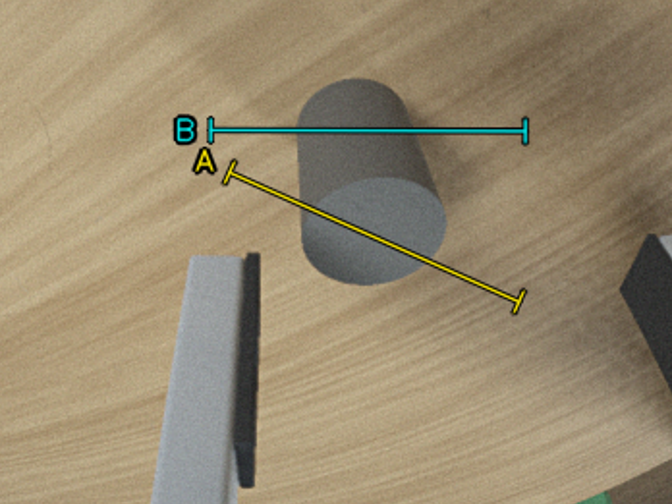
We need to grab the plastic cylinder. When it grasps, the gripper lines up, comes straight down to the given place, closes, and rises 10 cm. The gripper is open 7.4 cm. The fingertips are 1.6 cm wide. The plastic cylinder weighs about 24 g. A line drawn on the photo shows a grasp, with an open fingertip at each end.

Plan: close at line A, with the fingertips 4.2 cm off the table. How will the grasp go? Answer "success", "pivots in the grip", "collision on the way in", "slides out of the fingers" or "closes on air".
closes on air
